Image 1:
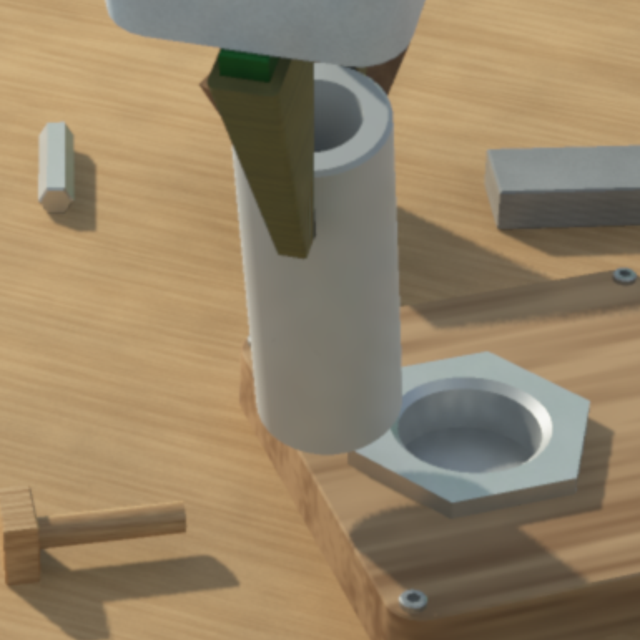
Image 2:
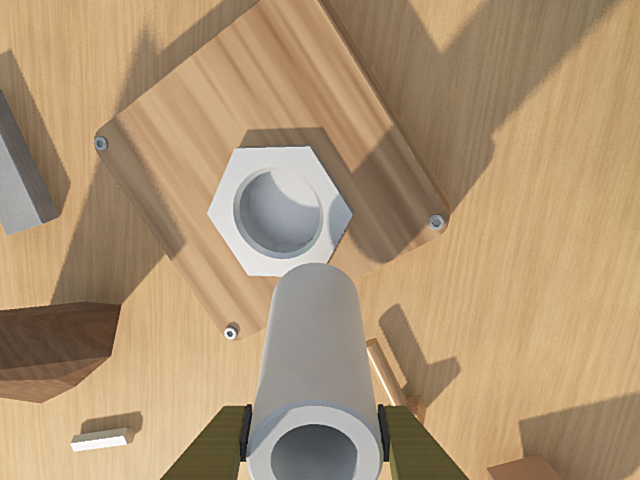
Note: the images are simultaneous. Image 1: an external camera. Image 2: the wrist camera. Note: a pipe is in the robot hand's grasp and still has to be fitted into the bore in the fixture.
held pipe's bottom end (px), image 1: (329, 397)
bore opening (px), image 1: (470, 423)
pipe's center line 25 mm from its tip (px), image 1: (324, 324)
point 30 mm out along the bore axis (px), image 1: (478, 316)
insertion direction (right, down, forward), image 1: [-0.04, 0.84, 0.54]
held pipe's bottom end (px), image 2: (315, 303)
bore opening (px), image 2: (277, 214)
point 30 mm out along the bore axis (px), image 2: (249, 237)
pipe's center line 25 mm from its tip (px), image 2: (315, 334)
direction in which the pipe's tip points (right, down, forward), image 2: [0.00, -0.32, 0.95]
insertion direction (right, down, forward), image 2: [0.26, -0.31, 0.91]
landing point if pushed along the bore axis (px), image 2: (325, 287)
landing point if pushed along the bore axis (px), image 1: (327, 451)
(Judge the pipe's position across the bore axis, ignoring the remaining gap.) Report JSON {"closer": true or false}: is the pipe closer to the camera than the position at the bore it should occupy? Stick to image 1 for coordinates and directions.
{"closer": true}
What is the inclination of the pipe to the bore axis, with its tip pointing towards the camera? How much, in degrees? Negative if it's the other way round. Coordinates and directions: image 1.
-15
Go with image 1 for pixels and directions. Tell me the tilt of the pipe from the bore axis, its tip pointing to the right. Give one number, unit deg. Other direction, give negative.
3
